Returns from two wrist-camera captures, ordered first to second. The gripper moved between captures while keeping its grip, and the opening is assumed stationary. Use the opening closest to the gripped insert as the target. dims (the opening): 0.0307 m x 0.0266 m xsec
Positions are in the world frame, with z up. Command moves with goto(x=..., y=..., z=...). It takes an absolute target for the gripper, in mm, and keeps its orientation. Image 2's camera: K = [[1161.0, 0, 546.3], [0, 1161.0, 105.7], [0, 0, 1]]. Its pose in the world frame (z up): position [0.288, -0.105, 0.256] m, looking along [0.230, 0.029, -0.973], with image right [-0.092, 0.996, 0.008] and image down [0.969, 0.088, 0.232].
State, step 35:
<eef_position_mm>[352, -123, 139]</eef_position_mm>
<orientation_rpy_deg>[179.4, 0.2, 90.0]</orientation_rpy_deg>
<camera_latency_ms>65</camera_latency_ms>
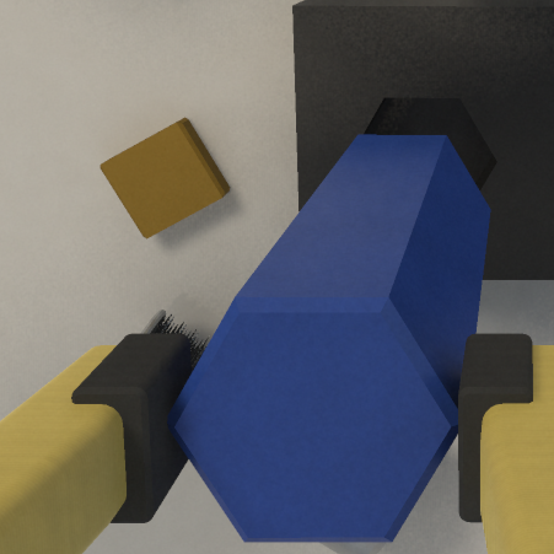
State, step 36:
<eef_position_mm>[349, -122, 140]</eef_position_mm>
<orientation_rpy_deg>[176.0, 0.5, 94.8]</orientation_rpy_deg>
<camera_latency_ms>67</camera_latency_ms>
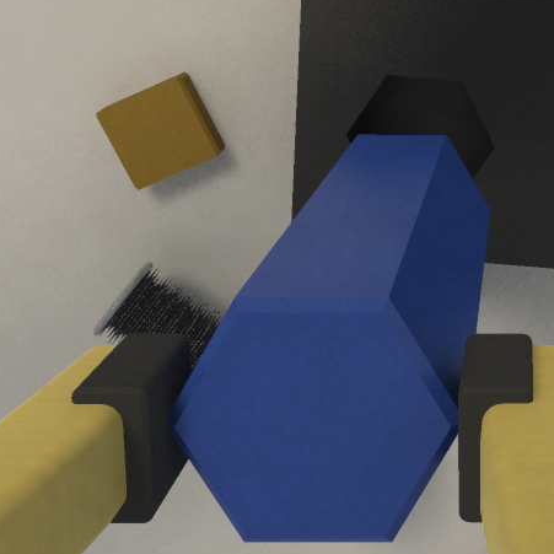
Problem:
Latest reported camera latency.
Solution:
67 ms

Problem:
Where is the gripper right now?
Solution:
[349, -122, 140]

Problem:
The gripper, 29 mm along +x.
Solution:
goto(x=378, y=-122, z=140)

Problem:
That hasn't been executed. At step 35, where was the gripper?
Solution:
[352, -123, 139]
